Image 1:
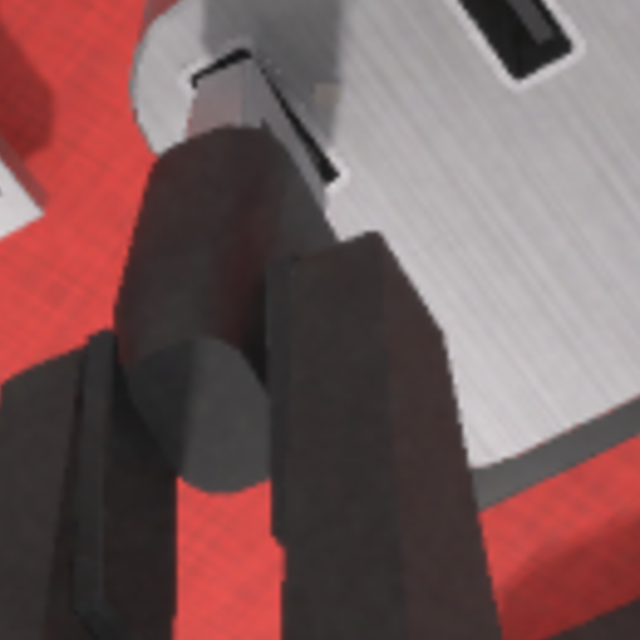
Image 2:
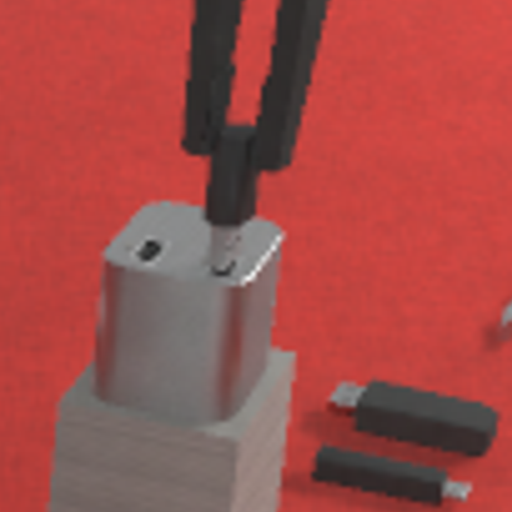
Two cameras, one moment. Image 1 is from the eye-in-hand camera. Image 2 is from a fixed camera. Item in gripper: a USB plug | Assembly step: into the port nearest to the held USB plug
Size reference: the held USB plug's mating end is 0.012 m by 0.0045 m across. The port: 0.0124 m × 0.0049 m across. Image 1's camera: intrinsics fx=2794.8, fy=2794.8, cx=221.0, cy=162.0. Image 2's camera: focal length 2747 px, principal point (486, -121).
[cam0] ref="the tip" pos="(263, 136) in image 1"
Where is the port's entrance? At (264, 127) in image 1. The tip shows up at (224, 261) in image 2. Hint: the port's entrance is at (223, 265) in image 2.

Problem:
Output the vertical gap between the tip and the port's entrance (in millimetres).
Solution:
1
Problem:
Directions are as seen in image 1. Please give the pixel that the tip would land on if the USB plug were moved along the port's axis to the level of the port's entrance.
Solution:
(264, 128)
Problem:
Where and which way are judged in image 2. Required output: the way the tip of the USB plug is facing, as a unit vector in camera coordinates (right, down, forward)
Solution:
[-0.13, 0.95, 0.29]
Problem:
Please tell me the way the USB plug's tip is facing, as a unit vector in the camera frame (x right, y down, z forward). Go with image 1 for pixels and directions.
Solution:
[0.10, -0.48, 0.87]
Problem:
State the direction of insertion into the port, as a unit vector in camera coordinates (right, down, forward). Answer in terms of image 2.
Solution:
[-0.13, 0.96, 0.26]
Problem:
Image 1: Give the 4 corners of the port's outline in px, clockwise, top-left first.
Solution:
(186, 77), (244, 44), (342, 176), (284, 208)
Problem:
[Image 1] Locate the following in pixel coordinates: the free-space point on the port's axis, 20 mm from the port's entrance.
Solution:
(245, 279)
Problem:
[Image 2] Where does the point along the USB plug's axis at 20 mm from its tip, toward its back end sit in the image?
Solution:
(232, 187)
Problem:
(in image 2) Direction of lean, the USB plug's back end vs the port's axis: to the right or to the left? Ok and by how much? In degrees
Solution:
0 degrees
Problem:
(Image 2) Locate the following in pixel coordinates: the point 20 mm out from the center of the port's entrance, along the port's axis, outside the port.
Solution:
(232, 191)
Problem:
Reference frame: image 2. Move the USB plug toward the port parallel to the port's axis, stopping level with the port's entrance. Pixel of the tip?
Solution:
(223, 265)
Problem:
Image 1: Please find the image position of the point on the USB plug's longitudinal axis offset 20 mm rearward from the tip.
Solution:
(235, 284)
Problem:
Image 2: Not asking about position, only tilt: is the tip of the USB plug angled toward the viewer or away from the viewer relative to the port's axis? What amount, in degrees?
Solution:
2 degrees away
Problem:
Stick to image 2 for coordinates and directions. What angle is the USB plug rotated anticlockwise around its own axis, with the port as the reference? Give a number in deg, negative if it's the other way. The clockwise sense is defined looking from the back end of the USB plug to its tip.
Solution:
-7
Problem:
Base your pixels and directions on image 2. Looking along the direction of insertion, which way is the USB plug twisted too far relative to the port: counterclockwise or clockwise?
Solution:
clockwise
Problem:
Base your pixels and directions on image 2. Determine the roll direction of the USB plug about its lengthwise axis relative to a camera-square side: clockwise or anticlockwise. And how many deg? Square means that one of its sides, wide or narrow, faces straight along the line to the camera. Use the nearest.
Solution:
Hard to tell from this view: somewhere between 41 degrees clockwise and 8 degrees anticlockwise. I'd look again from closer, or from another side.
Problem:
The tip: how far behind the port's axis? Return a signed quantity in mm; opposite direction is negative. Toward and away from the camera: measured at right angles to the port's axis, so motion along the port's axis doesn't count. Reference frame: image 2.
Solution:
0
